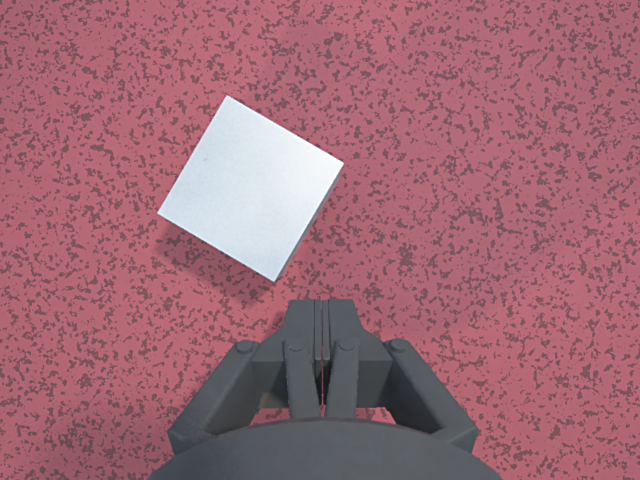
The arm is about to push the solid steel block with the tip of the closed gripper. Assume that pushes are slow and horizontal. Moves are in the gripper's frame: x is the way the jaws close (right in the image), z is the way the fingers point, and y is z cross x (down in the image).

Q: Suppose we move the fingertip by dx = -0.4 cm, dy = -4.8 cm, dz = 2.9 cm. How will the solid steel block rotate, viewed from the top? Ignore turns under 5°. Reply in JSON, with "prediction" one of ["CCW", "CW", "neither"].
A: {"prediction": "CCW"}
